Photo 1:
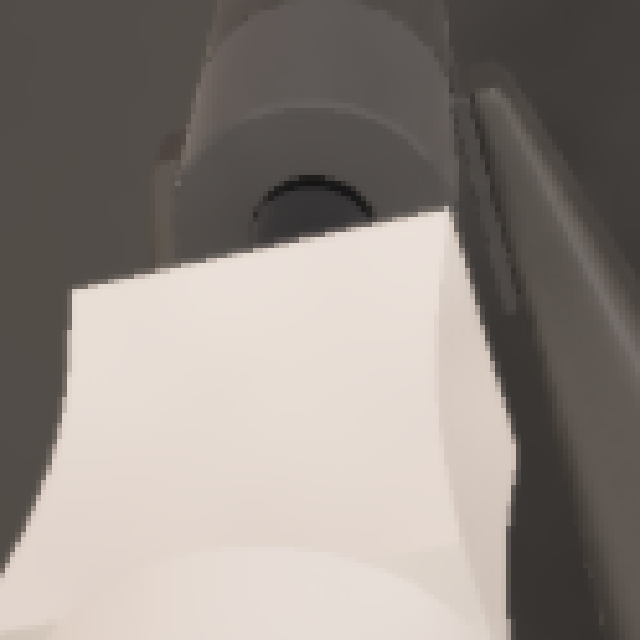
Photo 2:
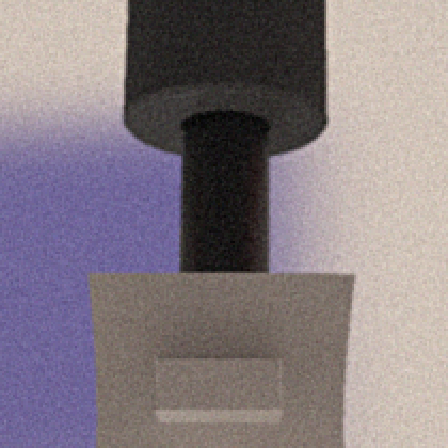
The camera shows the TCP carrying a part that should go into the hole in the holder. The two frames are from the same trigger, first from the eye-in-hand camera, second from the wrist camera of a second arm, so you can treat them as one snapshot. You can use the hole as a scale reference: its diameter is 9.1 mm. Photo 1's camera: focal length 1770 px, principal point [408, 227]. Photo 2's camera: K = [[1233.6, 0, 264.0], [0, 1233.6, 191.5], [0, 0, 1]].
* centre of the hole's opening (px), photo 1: [314, 230]
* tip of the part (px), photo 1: [313, 239]
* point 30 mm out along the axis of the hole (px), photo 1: [290, 503]
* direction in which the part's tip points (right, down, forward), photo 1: [0.00, -0.51, 0.86]
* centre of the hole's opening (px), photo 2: [225, 127]
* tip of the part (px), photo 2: [225, 137]
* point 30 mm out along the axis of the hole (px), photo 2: [221, 429]
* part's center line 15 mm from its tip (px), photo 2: [224, 283]
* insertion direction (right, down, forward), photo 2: [0.00, -0.95, 0.31]
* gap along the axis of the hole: 1 mm
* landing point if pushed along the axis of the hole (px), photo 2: [226, 127]
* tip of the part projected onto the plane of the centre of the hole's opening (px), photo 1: [313, 231]
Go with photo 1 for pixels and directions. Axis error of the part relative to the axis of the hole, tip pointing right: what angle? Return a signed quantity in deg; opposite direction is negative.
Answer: 0
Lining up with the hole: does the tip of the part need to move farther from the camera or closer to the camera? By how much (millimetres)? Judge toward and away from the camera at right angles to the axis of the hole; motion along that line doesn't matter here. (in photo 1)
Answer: 0 mm
